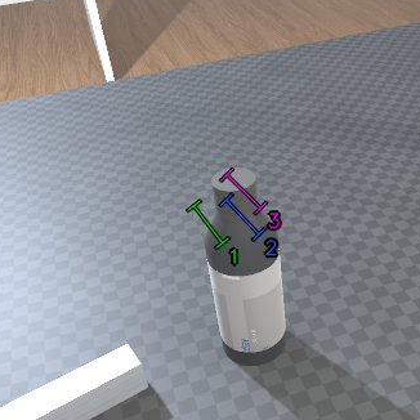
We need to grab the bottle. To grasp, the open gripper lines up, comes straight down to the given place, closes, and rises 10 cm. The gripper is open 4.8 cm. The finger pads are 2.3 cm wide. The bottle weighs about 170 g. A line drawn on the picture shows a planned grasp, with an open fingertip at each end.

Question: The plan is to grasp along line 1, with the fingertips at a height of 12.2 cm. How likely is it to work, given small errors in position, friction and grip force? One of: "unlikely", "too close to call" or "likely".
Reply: unlikely
